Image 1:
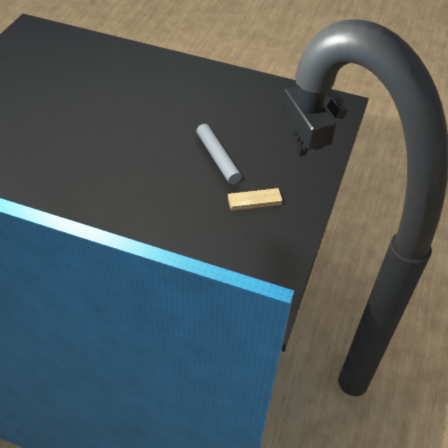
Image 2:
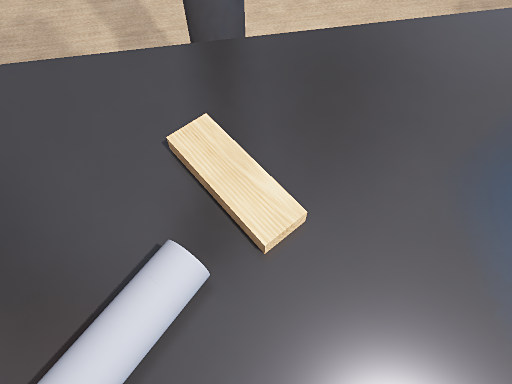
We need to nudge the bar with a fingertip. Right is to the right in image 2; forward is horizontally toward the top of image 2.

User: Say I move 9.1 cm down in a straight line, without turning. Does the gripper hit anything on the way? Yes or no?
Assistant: No
